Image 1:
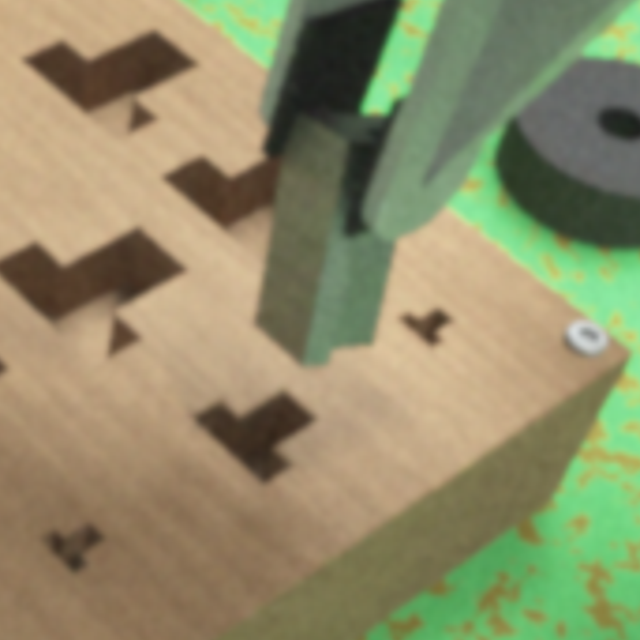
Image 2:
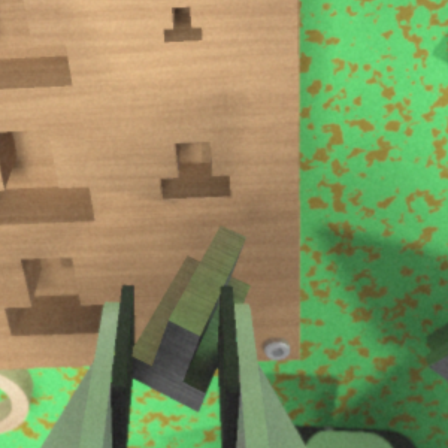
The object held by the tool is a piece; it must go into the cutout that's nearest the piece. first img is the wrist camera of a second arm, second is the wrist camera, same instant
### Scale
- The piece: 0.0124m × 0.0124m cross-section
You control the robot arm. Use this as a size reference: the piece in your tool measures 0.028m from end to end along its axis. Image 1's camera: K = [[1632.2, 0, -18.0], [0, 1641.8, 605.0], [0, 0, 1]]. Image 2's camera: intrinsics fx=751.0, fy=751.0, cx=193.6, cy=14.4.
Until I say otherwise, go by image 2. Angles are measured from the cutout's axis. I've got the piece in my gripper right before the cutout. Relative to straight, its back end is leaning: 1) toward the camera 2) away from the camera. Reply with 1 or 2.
1

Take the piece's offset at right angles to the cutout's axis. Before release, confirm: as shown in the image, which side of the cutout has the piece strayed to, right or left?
Right

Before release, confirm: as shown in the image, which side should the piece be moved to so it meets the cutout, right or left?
Left

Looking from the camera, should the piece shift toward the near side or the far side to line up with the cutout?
Near side

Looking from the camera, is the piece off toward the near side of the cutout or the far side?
Far side

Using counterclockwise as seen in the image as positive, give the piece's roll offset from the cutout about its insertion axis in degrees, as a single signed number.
-19

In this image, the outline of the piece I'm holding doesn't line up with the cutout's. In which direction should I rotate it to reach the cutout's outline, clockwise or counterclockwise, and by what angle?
Counterclockwise, 19°.

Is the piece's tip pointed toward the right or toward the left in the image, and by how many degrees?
Toward the right, 17°

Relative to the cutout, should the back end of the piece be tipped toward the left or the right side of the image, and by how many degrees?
Toward the right side, 17 degrees
